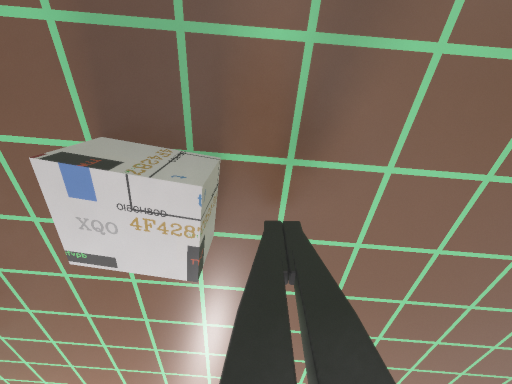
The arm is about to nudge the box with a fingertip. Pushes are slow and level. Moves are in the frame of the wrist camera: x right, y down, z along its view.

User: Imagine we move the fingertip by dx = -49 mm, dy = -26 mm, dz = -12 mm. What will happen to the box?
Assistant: It slides, and turns counterclockwise by about 25° (seen from above).

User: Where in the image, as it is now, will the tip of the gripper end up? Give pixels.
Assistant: [181, 175]

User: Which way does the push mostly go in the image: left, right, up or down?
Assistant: left

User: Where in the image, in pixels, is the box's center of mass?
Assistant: [148, 208]

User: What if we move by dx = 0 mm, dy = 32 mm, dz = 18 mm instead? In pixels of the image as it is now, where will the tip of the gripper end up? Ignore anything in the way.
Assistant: [278, 272]

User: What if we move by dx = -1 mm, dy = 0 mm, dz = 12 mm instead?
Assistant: [277, 222]
